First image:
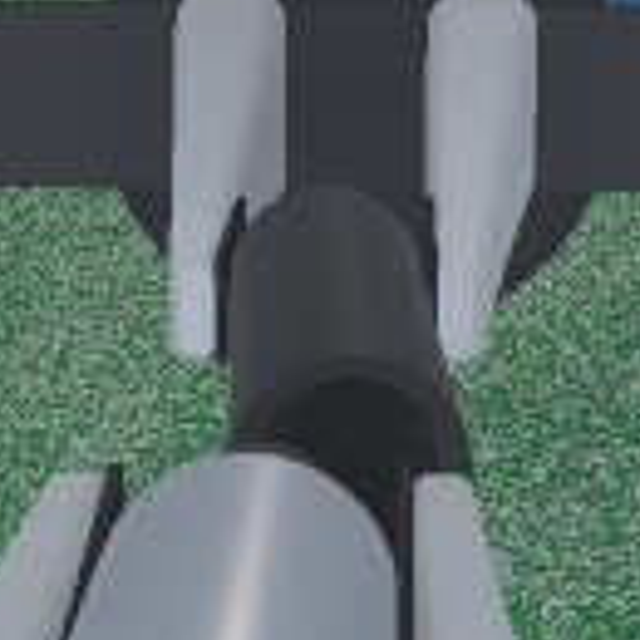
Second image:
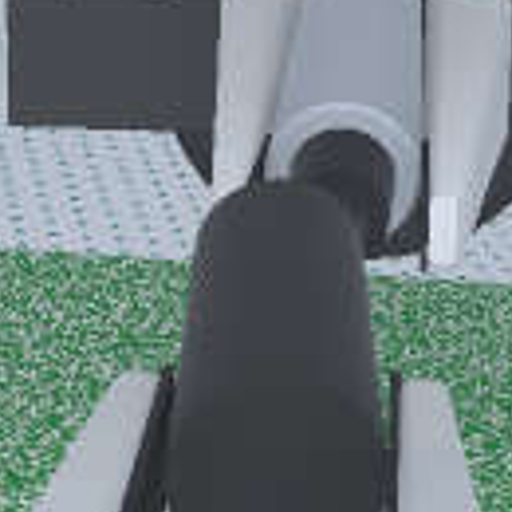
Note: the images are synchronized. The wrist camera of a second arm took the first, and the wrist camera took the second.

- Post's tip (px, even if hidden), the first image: (268, 484)
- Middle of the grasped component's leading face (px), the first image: (350, 471)
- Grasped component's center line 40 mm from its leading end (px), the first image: (325, 284)
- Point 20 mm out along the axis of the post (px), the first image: (286, 389)
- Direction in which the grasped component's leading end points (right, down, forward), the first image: [0.09, 0.24, -0.97]
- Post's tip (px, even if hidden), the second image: (334, 246)
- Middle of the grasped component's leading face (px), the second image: (278, 256)
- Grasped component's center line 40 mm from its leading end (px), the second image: (277, 464)
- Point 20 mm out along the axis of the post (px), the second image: (322, 344)
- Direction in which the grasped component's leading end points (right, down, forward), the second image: [-0.09, -0.30, 0.95]
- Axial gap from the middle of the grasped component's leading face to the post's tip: 2.5 mm
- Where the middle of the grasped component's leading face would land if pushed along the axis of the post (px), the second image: (280, 245)
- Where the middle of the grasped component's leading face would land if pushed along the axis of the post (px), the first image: (349, 485)
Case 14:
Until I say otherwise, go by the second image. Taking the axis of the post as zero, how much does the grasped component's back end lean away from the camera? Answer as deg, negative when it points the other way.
-4
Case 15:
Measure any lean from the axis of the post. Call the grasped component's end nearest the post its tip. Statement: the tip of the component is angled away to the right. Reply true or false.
false
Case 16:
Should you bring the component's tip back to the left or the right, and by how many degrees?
The right, 4°
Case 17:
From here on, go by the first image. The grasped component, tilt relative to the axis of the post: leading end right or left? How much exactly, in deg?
Right, 5 degrees
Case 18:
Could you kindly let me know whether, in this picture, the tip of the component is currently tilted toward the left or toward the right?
The tip is tilted toward the right.
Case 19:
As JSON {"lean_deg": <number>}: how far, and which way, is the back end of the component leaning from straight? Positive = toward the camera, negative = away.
{"lean_deg": 2}
